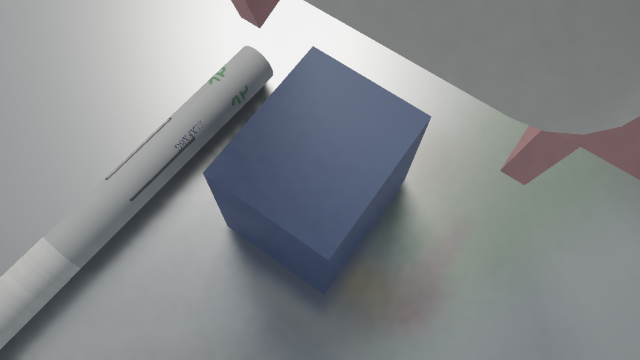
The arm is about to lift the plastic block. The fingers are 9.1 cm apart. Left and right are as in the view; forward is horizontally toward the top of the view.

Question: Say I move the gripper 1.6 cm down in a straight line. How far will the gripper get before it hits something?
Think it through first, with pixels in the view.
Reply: Path of the gripper's tip: (388, 75) to (382, 100)
Height above the table: 4.0 cm to 2.4 cm
Nothing is in the way.
Answer: All the way
